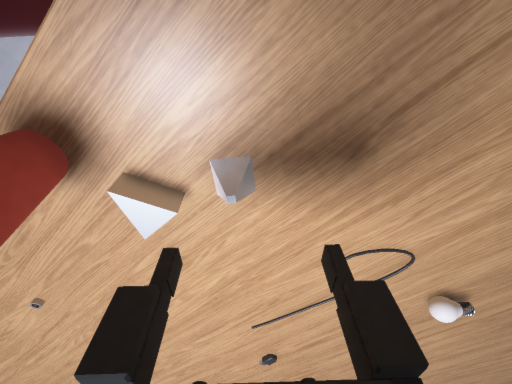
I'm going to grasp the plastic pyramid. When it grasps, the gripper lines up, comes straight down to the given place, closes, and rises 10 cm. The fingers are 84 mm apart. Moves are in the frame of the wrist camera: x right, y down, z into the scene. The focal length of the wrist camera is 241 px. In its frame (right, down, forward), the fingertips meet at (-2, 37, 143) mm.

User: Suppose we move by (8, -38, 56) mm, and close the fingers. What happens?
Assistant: It's held firmly, and lifts cleanly.

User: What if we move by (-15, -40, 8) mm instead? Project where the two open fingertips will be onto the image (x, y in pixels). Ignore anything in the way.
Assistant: (161, 187) and (295, 185)

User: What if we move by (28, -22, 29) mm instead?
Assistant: (233, 213) and (350, 211)

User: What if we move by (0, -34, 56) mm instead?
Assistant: (201, 195) and (304, 194)

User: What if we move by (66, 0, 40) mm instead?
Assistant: (284, 241) and (394, 239)
